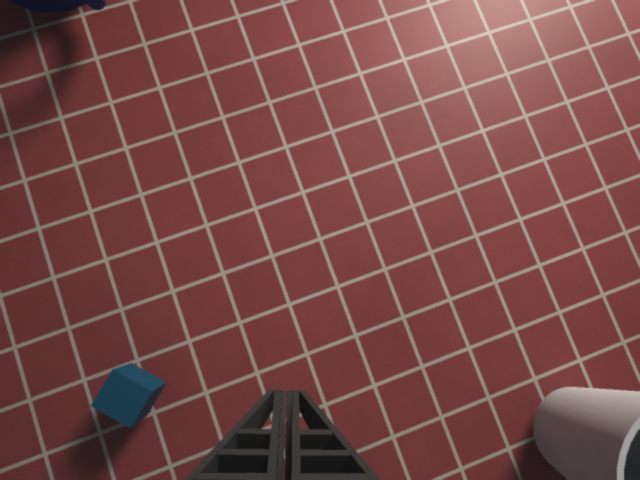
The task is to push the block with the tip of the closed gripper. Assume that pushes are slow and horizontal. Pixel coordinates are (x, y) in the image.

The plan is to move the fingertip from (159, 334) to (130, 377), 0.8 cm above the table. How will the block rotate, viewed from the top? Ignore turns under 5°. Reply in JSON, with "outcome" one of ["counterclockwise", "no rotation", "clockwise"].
{"outcome": "counterclockwise"}
